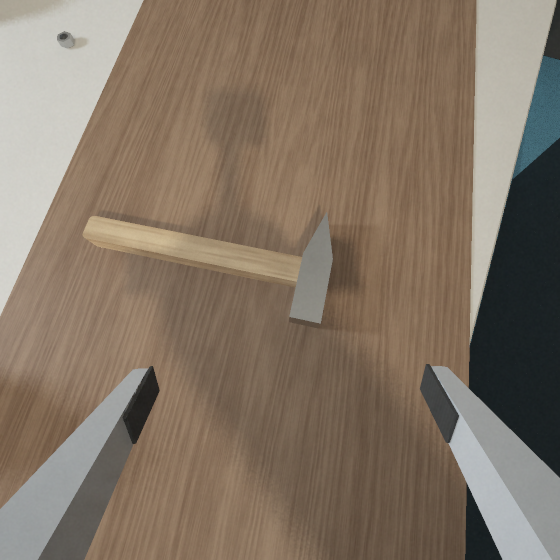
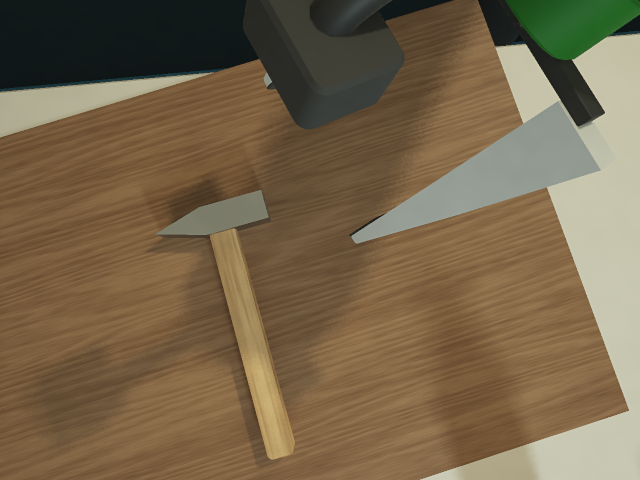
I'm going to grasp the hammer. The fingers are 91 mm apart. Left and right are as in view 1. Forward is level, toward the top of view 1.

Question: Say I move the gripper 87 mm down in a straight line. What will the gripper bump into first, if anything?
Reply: Nothing
